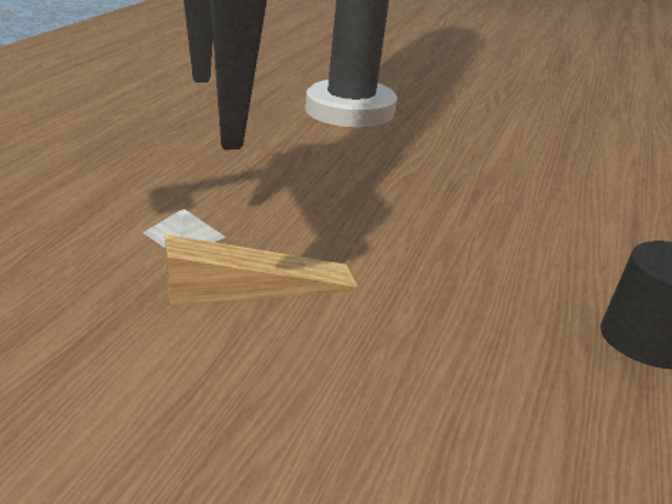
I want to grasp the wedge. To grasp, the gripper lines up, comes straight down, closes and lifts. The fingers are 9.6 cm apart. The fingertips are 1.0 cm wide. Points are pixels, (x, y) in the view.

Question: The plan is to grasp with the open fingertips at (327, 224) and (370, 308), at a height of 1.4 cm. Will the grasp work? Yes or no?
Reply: No
